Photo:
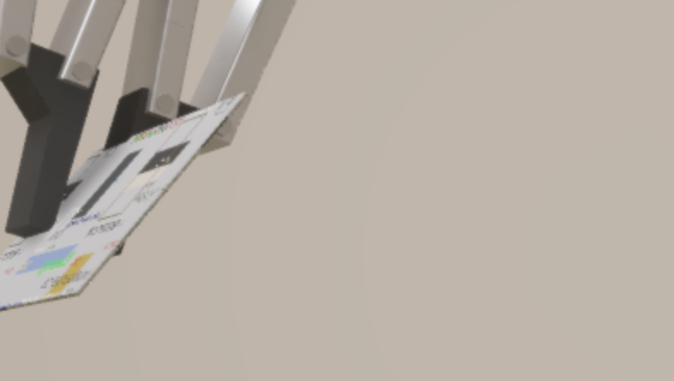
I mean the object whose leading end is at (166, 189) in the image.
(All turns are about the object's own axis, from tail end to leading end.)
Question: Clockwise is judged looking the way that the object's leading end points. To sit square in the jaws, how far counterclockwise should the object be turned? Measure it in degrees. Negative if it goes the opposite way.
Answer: -24
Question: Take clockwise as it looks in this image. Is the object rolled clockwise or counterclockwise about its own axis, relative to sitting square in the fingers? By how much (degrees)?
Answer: Clockwise, 24°
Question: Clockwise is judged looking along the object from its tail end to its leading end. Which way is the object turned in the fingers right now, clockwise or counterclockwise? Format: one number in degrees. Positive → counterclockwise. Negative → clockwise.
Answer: 24
